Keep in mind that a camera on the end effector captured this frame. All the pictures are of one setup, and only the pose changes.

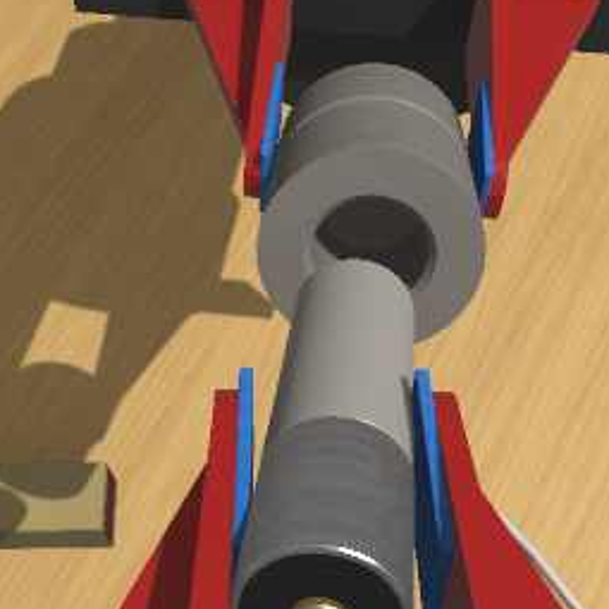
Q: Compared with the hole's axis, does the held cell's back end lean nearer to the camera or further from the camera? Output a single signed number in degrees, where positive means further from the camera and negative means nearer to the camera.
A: -1.8
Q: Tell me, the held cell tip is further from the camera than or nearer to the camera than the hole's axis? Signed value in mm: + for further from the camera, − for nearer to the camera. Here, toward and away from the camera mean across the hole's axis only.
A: -0.1
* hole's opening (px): x=369, y=256

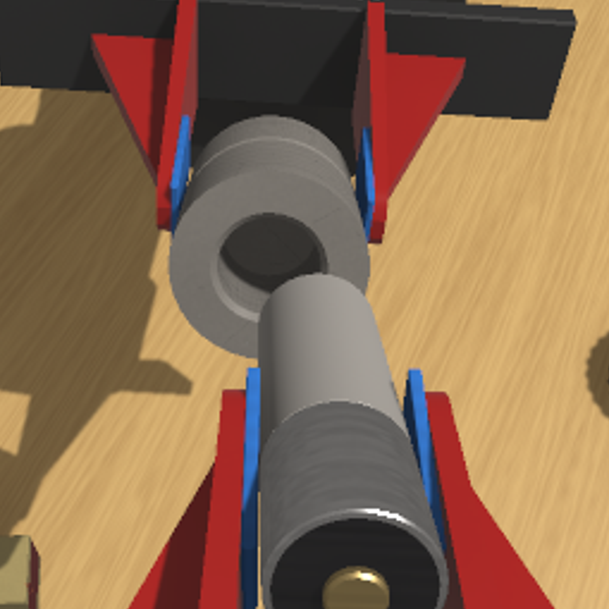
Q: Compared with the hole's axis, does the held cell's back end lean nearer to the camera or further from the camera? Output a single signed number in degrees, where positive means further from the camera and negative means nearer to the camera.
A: -0.7
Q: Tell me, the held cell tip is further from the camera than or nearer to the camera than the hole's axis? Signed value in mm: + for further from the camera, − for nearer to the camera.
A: -3.5
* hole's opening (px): x=269, y=269

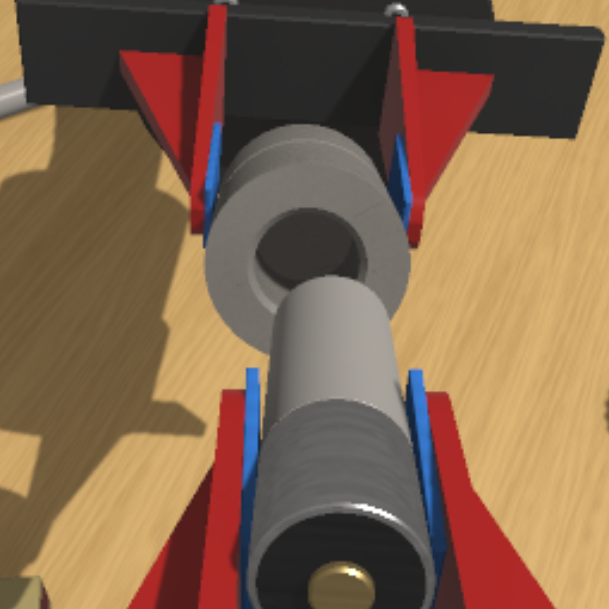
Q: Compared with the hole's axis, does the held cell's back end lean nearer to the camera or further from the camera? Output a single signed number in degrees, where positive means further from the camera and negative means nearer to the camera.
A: 2.1
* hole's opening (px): x=307, y=266

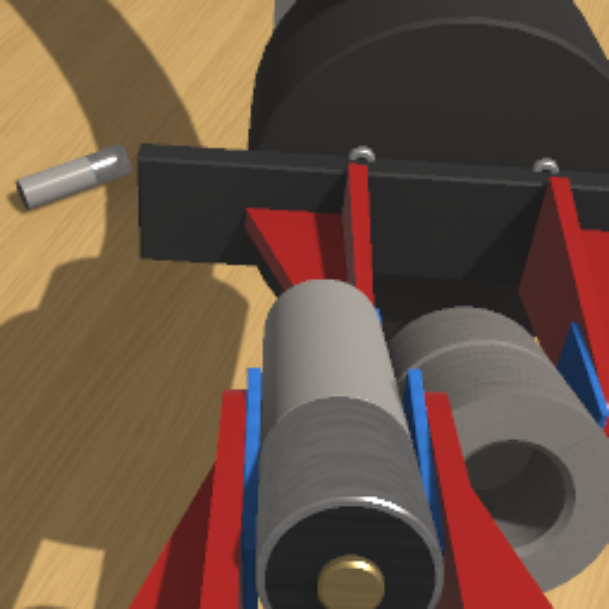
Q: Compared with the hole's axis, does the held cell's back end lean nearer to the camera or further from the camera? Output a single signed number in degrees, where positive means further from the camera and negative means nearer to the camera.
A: 2.7
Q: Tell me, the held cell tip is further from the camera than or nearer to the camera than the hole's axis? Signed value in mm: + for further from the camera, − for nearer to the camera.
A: -31.0
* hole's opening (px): x=507, y=501

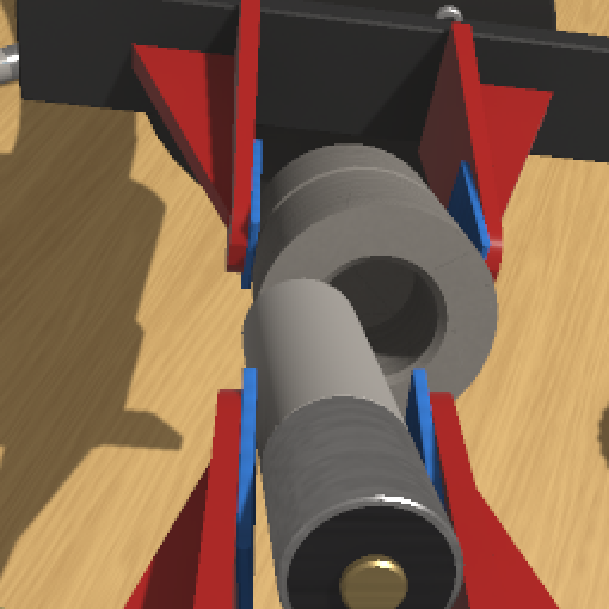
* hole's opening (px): x=376, y=323

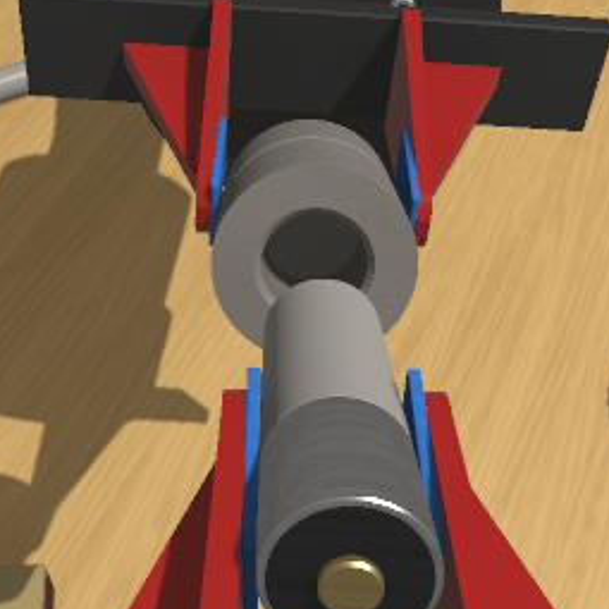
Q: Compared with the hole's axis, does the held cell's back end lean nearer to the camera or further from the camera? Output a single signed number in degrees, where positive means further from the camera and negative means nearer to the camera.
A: 0.0
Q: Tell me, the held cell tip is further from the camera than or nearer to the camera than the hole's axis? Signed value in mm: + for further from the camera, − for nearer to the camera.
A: 0.0
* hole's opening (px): x=314, y=266

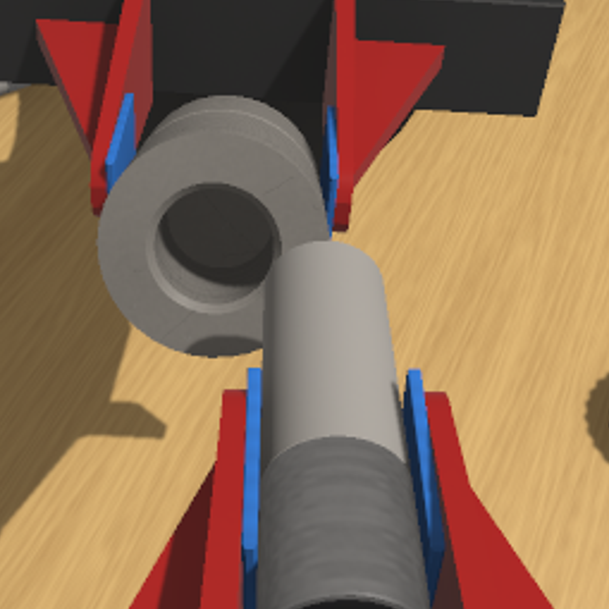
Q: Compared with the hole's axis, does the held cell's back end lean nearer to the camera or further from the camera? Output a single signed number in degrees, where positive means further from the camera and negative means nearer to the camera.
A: 17.0
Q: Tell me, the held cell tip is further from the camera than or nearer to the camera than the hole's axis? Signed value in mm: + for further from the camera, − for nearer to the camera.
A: 1.0
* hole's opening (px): x=213, y=249
